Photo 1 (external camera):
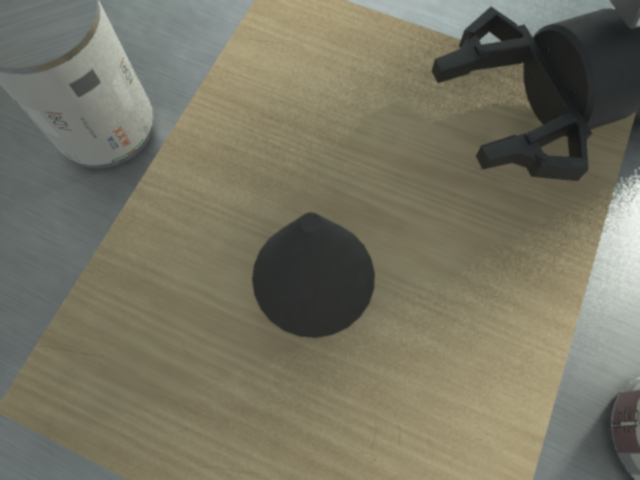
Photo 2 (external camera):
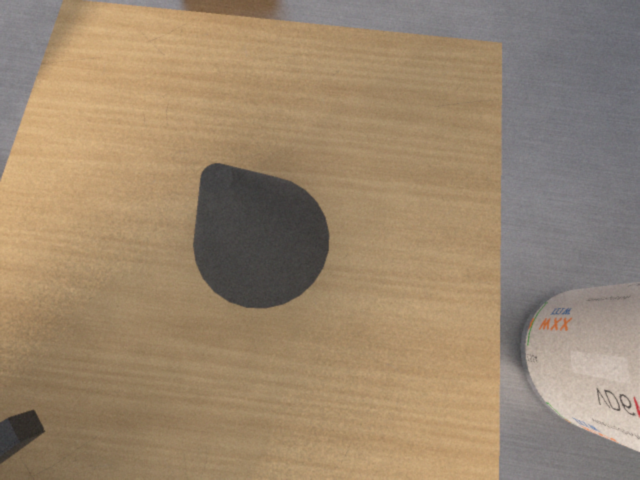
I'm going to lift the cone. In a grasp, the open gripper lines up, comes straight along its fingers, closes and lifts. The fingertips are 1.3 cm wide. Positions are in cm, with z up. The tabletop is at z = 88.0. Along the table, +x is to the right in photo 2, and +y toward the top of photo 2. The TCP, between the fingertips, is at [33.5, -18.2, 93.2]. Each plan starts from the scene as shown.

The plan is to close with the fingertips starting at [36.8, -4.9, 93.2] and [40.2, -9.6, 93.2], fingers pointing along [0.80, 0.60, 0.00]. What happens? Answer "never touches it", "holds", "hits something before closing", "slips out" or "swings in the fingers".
slips out

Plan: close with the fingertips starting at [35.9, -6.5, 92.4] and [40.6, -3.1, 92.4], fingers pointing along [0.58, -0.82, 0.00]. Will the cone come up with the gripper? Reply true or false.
false

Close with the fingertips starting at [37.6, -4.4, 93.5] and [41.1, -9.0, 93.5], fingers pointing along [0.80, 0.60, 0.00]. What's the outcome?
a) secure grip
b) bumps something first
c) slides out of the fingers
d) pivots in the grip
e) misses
a
